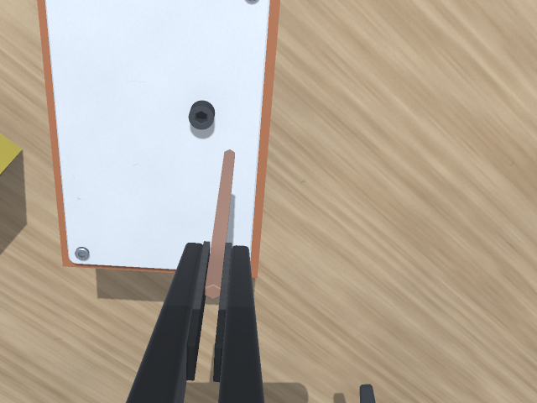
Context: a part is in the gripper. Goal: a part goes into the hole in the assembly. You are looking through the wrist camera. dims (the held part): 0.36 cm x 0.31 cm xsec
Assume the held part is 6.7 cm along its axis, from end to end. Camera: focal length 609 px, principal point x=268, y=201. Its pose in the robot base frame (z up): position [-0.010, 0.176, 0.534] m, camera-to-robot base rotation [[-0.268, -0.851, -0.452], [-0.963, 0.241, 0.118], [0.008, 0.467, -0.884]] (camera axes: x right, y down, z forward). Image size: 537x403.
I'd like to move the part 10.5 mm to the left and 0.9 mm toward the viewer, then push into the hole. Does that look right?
Yes. It's already straight, so go ahead.

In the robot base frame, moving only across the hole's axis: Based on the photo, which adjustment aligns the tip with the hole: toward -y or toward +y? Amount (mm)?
8.9 mm +y

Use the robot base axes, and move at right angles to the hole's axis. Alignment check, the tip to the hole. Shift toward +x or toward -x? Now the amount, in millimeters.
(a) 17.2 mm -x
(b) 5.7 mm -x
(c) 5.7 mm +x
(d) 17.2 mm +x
c

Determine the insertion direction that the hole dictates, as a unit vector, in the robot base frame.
[0.00, 0.00, -1.00]

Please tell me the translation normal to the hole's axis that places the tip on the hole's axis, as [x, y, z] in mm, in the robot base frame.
[5.7, 8.9, 0.0]

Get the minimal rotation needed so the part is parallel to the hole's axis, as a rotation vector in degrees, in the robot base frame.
[0, 0, 0]

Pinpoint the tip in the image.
x=229, y=154

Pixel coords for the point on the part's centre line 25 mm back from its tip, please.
x=224, y=194

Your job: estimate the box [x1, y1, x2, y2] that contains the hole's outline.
[195, 112, 206, 123]

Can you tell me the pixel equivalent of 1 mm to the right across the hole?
3.2

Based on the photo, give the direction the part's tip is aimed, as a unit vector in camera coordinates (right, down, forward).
[-0.01, -0.47, 0.88]

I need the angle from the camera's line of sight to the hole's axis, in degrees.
21

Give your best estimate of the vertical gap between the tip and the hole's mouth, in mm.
22.3

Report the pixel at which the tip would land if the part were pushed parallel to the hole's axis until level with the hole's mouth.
x=232, y=127
